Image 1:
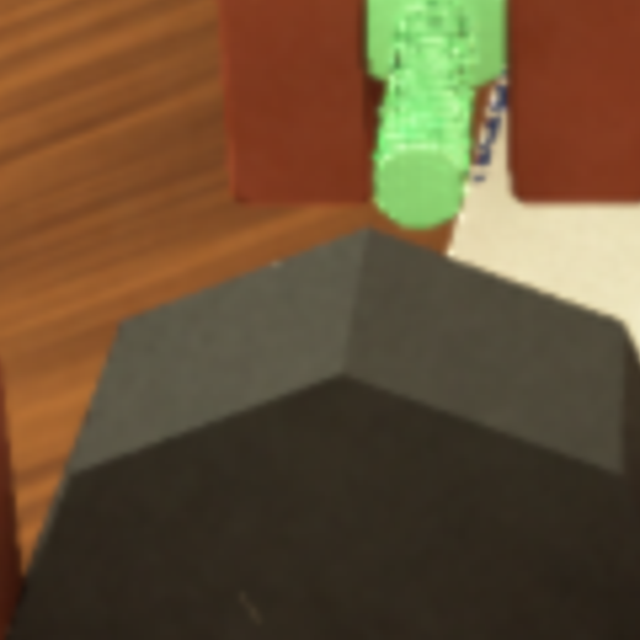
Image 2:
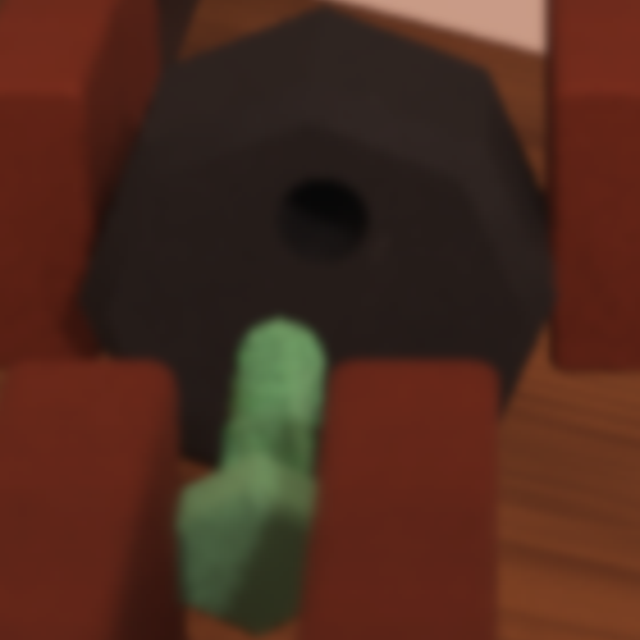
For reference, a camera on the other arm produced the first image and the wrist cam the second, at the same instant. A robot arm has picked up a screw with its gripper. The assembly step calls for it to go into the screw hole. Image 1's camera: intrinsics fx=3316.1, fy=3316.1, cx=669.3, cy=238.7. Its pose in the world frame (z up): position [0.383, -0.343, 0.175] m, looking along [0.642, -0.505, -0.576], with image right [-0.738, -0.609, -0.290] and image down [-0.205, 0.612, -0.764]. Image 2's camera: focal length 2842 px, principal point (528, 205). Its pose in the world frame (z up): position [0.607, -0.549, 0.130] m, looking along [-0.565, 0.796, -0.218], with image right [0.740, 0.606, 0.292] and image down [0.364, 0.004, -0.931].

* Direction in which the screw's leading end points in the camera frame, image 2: [-0.02, -0.40, 0.92]
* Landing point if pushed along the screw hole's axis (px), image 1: (389, 376)
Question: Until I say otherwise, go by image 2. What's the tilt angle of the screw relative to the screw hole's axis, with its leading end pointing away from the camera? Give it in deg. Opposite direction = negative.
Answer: 1
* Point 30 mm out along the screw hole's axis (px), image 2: (288, 443)
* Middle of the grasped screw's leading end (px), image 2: (281, 358)
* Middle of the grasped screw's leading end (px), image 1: (419, 188)
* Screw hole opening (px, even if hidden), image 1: (365, 386)
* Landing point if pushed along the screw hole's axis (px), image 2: (305, 213)
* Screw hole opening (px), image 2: (322, 220)
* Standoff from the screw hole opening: 21 mm
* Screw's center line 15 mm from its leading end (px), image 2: (265, 481)
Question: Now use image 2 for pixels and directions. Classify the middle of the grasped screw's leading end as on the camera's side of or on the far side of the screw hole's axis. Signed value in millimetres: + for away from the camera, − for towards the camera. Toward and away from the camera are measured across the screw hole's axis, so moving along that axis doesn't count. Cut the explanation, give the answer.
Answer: 0
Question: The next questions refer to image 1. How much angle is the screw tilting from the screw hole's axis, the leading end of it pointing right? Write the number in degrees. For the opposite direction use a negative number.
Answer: 1
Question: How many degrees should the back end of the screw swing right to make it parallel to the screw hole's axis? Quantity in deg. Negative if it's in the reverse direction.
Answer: 1
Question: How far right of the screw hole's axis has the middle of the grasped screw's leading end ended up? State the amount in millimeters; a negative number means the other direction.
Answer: 1
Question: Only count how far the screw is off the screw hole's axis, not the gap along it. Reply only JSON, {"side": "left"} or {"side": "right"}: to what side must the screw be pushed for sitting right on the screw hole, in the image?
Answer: {"side": "left"}
